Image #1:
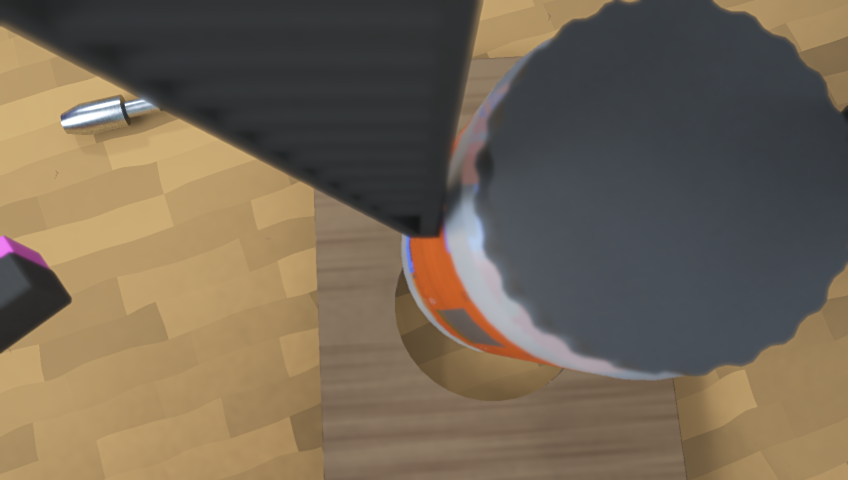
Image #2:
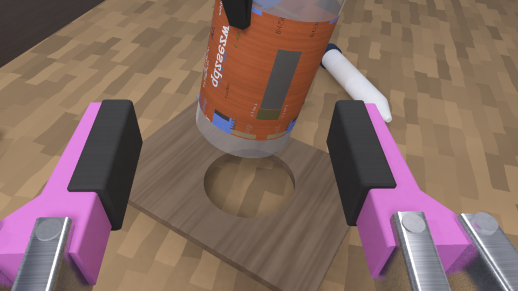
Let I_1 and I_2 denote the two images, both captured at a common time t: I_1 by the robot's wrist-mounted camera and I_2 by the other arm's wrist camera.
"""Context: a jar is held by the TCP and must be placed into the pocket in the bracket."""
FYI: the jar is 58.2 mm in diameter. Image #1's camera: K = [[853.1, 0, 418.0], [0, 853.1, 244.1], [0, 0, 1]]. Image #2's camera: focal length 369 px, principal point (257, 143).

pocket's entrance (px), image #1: (490, 303)
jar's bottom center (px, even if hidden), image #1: (504, 249)
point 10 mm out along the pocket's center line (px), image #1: (493, 298)
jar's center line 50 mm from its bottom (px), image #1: (552, 230)
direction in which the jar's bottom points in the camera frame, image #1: [-0.11, 0.09, 0.99]
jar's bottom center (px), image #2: (243, 125)
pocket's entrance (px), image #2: (249, 180)
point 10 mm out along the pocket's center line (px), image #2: (250, 170)
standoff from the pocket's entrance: 46.2 mm
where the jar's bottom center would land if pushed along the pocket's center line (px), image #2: (241, 176)
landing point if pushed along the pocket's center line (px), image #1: (488, 284)
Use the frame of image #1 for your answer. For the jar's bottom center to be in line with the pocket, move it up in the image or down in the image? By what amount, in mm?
down, 6.6 mm
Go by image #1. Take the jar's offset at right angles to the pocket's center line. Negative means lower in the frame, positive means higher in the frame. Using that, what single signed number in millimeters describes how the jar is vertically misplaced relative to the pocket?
+6.6 mm
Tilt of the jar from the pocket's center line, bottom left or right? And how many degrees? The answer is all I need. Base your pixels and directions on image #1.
left, 6°
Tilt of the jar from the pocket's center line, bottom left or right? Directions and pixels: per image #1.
left
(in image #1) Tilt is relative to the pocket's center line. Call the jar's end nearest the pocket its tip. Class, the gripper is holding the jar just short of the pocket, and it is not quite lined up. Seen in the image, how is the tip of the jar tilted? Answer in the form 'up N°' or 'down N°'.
up 9°
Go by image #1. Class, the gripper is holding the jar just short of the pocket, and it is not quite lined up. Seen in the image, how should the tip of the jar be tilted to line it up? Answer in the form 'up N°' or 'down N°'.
down 9°
